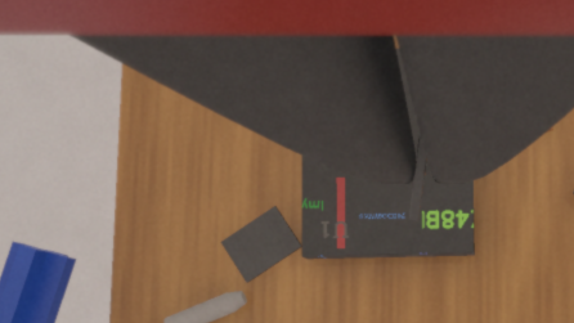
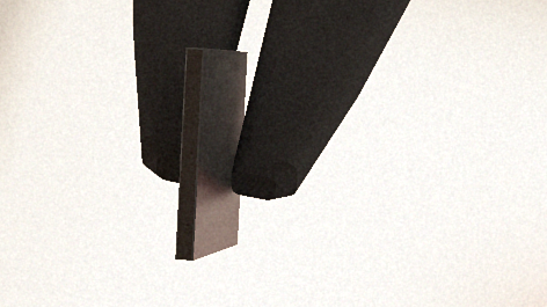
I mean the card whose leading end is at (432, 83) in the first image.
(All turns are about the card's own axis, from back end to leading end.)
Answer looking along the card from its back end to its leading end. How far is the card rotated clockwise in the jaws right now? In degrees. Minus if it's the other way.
+8

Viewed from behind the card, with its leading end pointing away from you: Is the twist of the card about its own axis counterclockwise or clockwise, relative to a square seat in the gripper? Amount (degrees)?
Clockwise, 8°

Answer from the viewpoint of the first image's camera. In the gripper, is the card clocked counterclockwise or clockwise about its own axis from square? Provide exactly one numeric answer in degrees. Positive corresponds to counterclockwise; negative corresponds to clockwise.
-8
